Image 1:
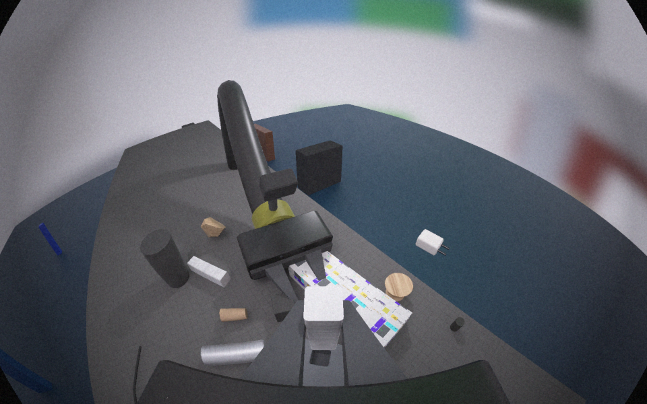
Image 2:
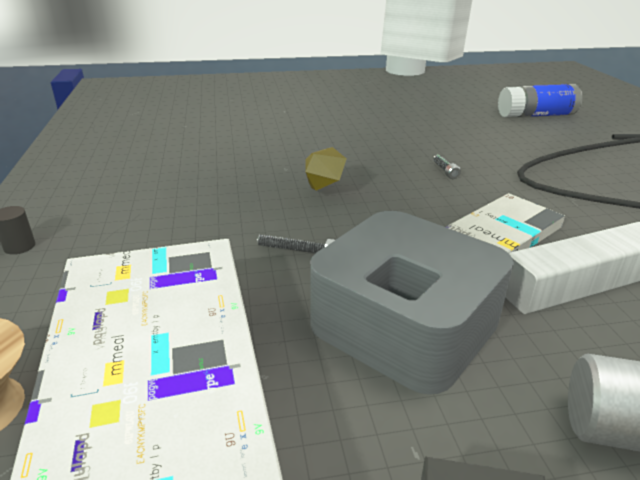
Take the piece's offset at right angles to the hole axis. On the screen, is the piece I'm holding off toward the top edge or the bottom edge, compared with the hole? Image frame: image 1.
bottom
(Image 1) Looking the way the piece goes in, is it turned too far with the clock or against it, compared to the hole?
Against it
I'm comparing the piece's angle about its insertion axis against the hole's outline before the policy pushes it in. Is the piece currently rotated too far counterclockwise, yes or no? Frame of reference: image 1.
Yes.
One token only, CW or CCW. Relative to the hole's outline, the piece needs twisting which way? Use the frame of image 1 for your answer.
CW
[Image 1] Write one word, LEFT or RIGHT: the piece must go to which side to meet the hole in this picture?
LEFT
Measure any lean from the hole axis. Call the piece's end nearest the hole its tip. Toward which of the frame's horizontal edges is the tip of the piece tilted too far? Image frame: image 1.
Toward the top edge
